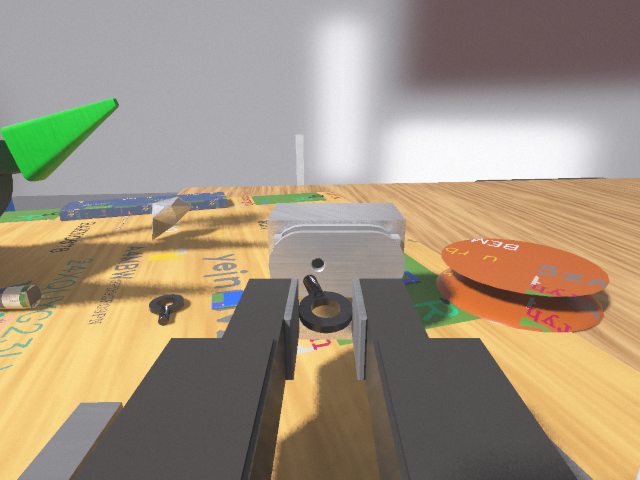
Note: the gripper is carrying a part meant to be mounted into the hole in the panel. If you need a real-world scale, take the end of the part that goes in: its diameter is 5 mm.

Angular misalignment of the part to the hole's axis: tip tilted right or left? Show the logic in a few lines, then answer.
Tip at (309, 279)
20 mm back along its center line: (327, 314)
If it were straight, that would be at (306, 306)
The difference has a component of 21.4 px right
At about 3.14 px/mm, that's 21.4 / 3.14 = 6.8 mm
Its tail end leans asin(6.8 / 20) = 20° that way, so its tip points left
Answer: Left
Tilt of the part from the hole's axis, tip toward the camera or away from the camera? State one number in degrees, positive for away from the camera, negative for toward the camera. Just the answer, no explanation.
-9
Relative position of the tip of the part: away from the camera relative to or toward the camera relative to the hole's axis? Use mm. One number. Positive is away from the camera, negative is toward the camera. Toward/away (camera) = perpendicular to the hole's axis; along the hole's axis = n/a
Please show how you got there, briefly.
Tip at (309, 279), hole at (317, 264)
Gap along the axis ≈ 13.6 mm
Pushed straight in, it lands at (310, 265)
Its miss has a component of 1.1 px away from the camera
Scale that way ≈ 2.3 px/mm
Offset = 1.1 / 2.3 = 0.5 mm
Answer: +0.5
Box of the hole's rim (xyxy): [311, 258, 324, 270]
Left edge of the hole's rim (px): (311, 264)
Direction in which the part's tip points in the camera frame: [-0.33, -0.46, 0.83]
